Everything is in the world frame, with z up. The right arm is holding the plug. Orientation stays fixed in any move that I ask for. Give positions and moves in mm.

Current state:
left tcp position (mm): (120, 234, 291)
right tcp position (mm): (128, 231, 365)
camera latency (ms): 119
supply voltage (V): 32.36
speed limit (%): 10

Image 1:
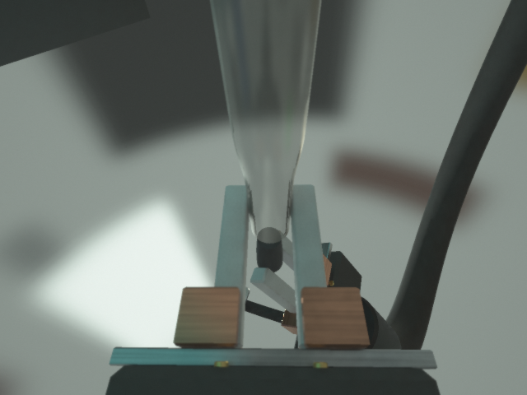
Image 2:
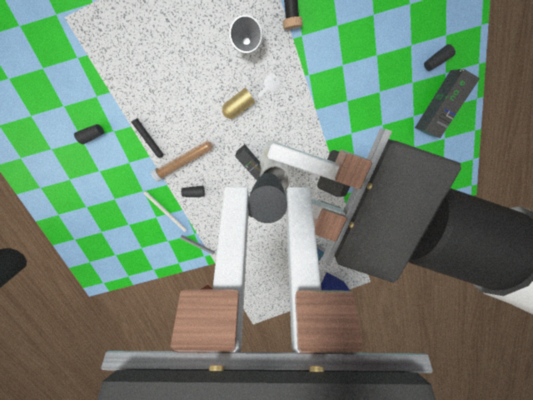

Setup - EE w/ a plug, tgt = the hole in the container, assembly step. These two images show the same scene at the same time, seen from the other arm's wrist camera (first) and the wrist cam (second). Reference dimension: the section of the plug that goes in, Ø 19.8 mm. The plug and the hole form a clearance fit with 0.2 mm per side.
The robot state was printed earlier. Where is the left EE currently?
(120, 234, 291)

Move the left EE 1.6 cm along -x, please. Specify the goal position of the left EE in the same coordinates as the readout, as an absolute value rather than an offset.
(104, 234, 291)
